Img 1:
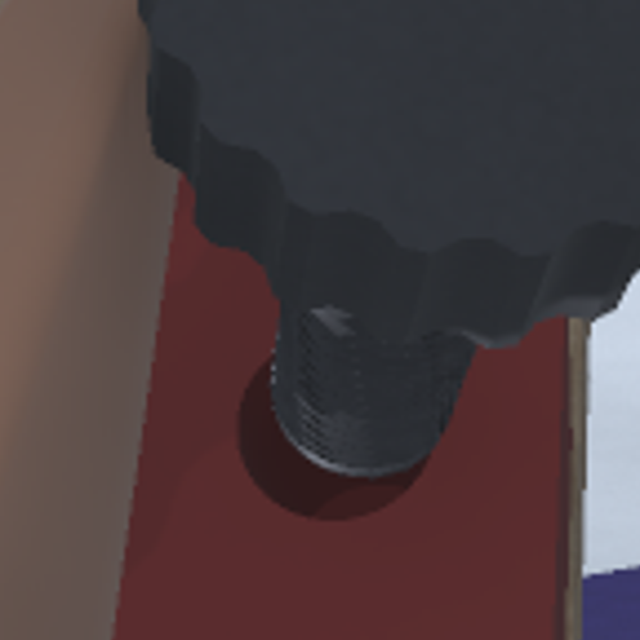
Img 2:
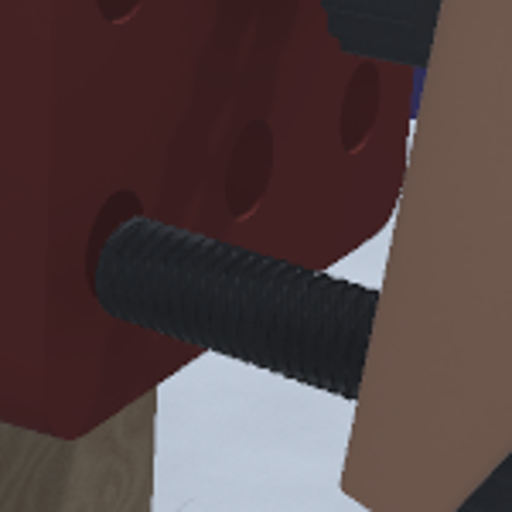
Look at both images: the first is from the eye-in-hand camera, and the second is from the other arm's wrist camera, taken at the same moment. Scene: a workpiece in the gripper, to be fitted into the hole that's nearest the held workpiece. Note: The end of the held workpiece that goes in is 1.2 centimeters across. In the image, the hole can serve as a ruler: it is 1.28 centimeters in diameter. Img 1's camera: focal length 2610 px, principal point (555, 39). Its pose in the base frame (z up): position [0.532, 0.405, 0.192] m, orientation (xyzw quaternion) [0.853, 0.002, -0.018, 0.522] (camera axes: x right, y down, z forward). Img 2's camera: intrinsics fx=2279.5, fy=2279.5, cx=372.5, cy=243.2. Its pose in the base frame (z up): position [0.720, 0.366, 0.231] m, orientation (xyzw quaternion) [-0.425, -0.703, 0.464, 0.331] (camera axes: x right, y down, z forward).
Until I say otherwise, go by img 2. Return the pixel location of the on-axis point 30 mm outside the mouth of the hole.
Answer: (357, 303)
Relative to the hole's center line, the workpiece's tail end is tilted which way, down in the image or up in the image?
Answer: down
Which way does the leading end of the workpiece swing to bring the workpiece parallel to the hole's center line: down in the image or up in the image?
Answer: down
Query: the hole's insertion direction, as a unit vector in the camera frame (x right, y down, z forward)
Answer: [-0.90, -0.21, 0.37]
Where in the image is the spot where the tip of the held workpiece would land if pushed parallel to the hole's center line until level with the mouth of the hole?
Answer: (106, 261)
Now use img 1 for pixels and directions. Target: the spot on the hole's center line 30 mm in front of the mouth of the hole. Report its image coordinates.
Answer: (286, 244)
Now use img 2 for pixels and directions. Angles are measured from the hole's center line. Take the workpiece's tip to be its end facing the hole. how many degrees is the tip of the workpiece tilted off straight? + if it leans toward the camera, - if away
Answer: -8.6°
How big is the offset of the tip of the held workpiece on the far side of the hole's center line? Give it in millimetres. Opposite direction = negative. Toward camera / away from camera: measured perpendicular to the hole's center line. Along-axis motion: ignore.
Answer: -1.1
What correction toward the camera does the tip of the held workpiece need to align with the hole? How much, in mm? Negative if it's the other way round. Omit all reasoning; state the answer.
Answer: -1.1
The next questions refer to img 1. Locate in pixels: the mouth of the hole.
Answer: (336, 423)
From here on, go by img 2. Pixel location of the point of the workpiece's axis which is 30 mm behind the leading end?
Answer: (349, 340)
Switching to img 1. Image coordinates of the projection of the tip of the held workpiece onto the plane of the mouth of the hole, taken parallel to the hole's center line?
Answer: (366, 404)
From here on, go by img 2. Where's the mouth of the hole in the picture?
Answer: (115, 244)
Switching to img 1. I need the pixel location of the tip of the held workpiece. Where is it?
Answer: (362, 390)
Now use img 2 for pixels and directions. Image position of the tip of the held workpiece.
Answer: (127, 266)
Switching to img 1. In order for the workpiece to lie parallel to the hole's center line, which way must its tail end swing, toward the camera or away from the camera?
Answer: away
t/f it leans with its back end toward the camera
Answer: true
